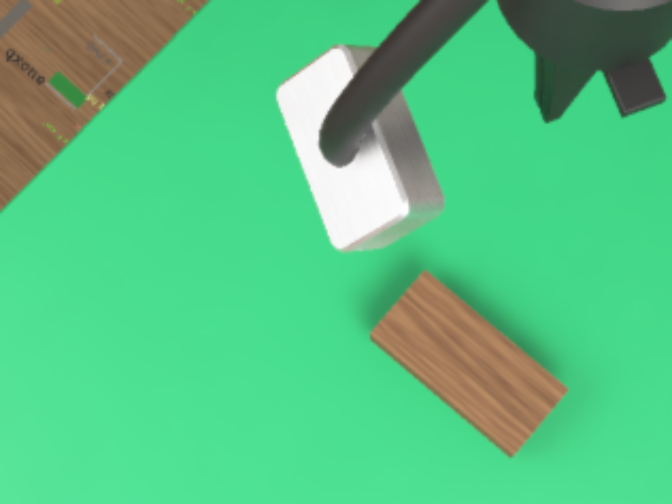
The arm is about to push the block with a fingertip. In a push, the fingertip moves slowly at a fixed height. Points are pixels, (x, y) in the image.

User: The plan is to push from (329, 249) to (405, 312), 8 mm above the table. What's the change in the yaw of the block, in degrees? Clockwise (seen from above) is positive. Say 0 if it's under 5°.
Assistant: 0
